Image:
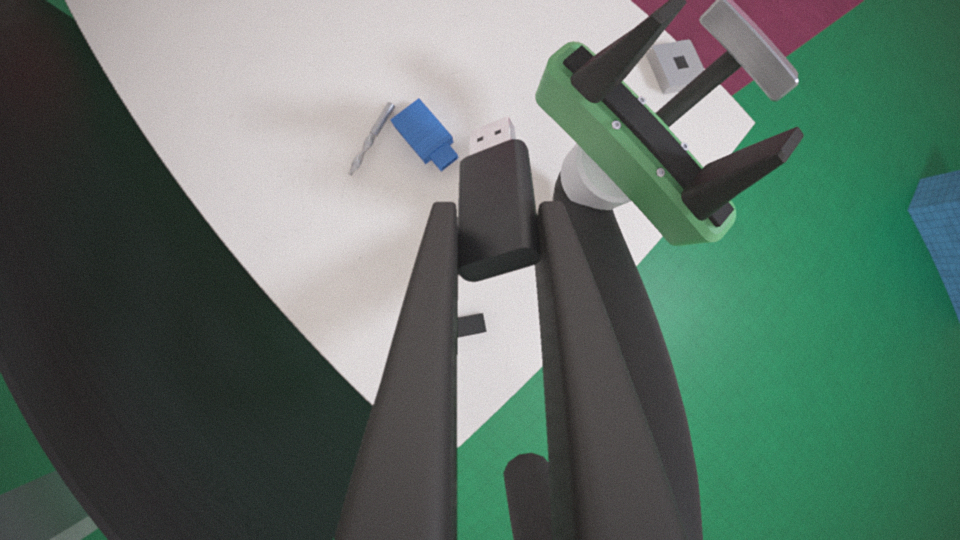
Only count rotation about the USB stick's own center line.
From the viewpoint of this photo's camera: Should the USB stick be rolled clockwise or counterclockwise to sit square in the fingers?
clockwise
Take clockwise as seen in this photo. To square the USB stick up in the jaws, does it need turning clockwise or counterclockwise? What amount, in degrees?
27.6° clockwise
